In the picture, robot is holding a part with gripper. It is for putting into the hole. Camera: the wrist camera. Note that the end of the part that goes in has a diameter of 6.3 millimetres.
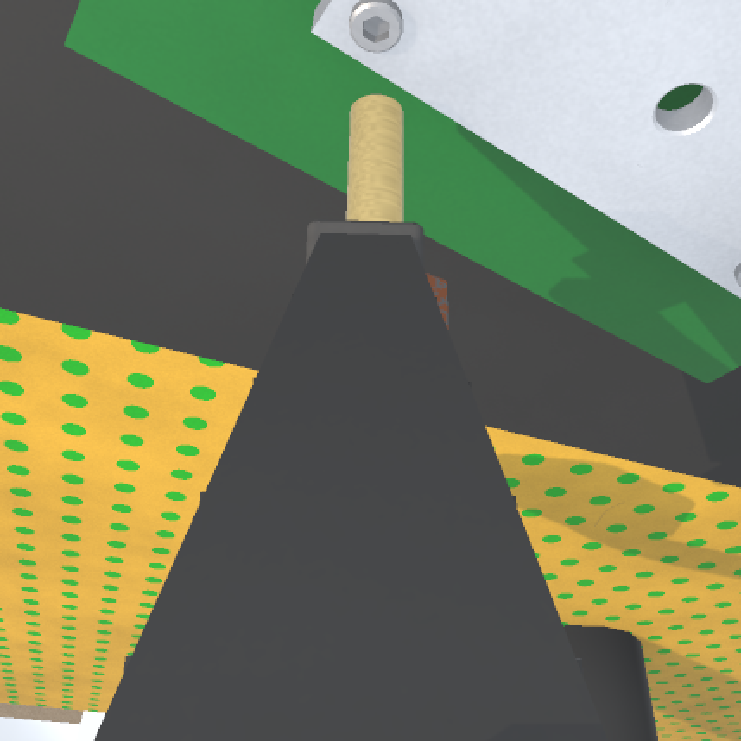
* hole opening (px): (684, 110)
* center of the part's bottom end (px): (376, 107)
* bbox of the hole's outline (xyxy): [656, 86, 714, 133]
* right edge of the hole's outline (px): (714, 104)
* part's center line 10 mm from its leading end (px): (375, 178)
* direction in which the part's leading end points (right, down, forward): [0.01, -0.92, 0.39]
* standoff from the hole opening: 4.9 mm
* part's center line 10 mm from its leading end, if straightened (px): (373, 160)
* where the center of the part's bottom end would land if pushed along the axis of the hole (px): (378, 83)
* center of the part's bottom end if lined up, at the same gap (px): (693, 134)

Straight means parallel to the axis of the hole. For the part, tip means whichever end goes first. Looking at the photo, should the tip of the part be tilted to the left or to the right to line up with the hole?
To the left.

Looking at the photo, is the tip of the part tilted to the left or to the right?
To the right.

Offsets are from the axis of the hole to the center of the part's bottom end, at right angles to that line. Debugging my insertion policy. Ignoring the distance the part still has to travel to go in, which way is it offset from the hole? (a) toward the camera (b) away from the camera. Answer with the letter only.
a

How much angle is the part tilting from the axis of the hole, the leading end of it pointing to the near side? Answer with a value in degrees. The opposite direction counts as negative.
16

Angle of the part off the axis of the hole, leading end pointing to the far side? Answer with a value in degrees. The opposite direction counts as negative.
-16
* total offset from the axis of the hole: 38.7 mm
